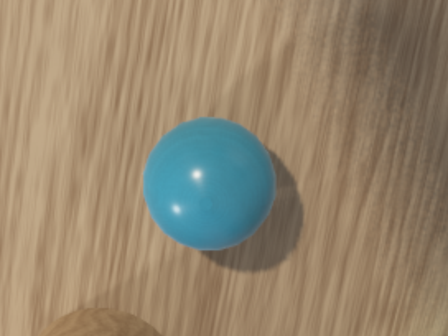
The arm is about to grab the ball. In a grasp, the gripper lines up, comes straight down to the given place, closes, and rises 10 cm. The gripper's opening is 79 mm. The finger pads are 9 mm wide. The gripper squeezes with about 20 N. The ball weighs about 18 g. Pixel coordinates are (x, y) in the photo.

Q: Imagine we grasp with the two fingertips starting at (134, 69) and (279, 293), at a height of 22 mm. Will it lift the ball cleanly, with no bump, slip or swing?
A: Yes.
